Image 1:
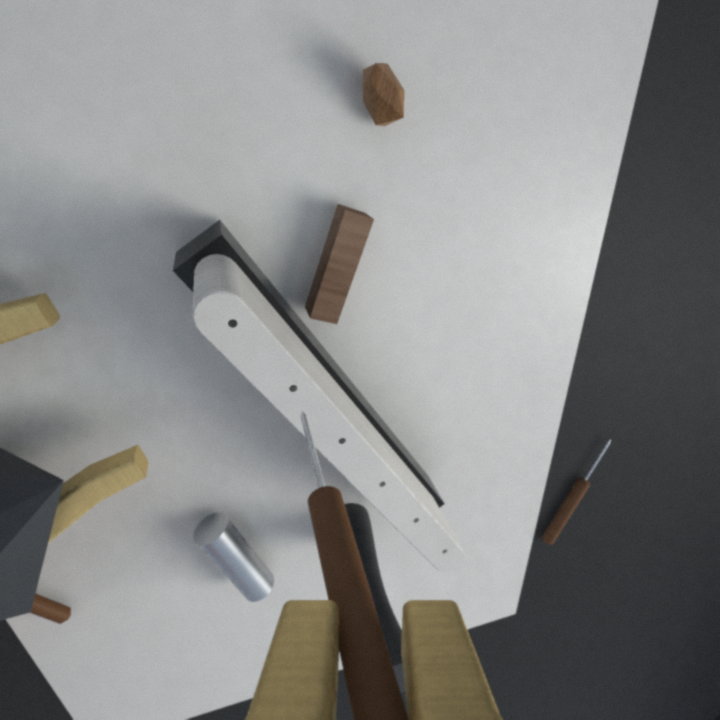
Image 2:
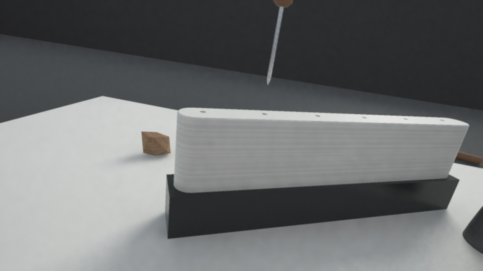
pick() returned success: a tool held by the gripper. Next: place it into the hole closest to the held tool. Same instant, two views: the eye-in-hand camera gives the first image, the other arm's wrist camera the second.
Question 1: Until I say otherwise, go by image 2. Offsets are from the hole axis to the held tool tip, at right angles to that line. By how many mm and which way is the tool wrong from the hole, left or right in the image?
0.6 mm left
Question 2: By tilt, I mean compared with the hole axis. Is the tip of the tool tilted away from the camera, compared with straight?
Yes
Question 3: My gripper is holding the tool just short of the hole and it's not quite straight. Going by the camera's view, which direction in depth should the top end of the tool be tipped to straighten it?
Away from the camera
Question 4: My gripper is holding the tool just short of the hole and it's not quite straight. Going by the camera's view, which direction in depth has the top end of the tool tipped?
Toward the camera
